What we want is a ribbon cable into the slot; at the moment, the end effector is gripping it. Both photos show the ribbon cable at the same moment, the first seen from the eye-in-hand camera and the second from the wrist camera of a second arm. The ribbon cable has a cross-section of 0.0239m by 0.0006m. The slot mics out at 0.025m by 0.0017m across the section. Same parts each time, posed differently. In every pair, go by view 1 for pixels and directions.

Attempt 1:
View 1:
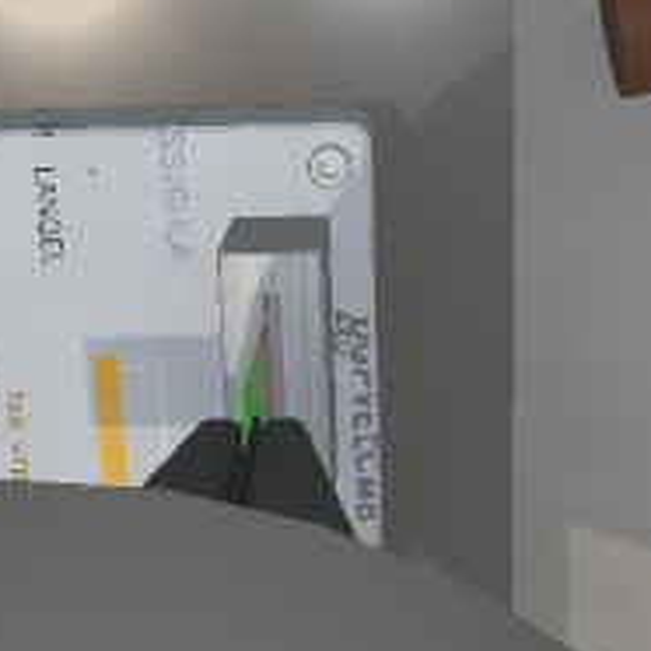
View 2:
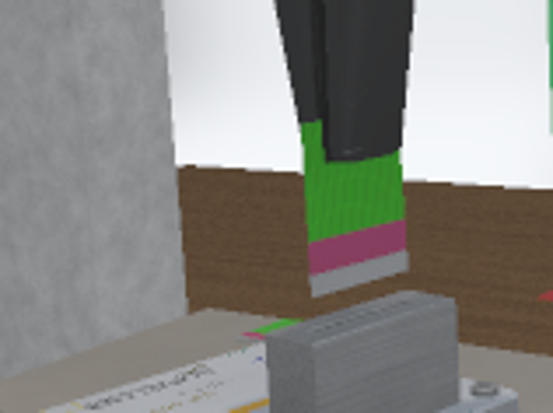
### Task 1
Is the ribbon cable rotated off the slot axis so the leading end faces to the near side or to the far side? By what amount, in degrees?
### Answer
0 deg

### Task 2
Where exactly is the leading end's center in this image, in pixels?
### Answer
(272, 407)

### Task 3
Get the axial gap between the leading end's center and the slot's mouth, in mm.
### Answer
5.9 mm

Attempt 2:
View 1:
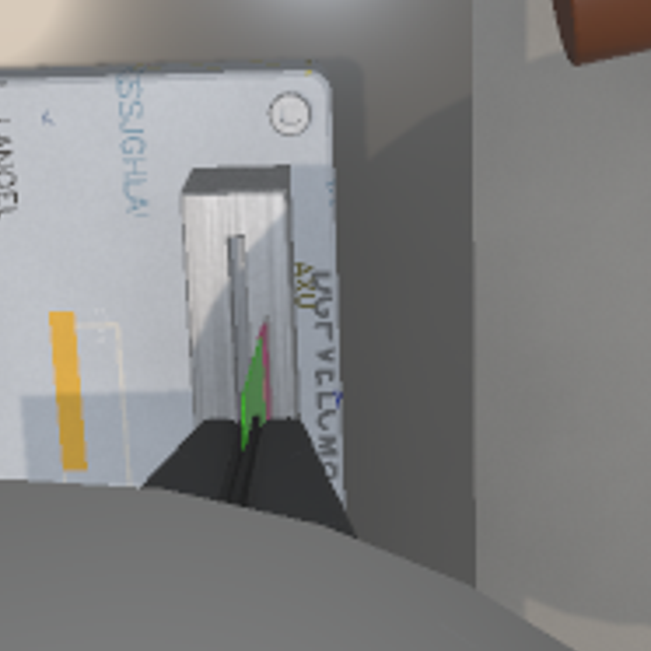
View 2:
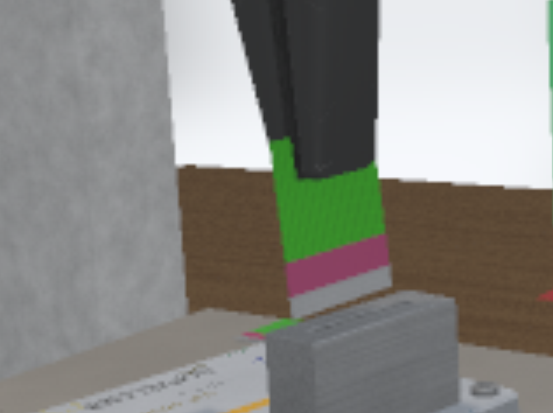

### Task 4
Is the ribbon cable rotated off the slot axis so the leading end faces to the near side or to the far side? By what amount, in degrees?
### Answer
near side, 3 deg

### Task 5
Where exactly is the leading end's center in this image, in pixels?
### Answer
(272, 407)

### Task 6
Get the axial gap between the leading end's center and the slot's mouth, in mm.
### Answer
4.7 mm

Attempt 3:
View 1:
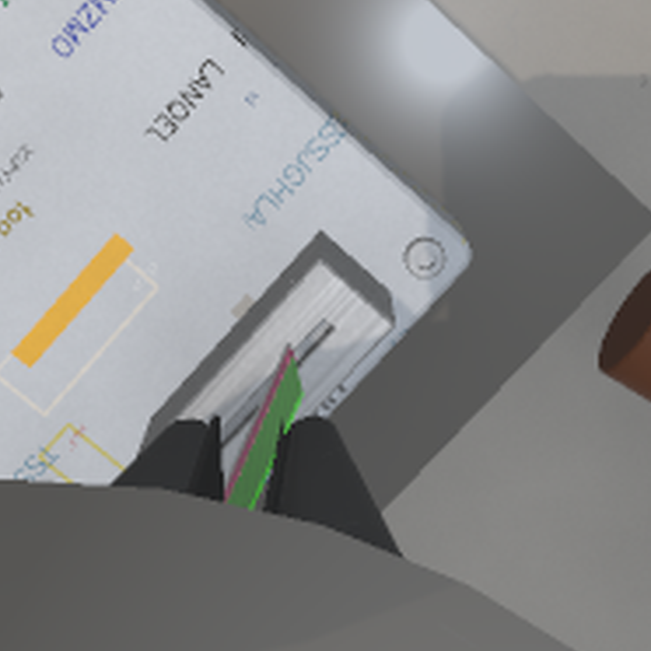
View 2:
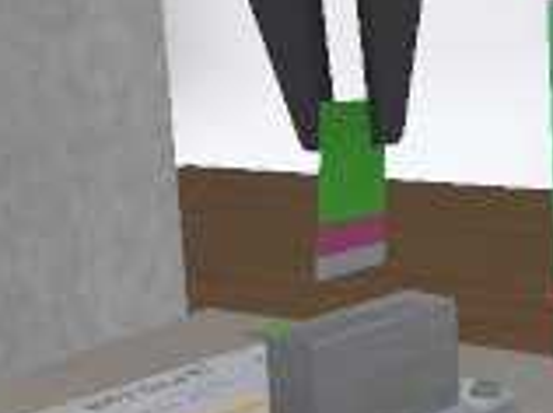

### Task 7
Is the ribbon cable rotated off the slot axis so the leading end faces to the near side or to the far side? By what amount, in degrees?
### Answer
far side, 5 deg

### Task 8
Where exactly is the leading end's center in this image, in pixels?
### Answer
(250, 431)

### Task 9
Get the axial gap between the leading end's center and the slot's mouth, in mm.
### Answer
8.8 mm
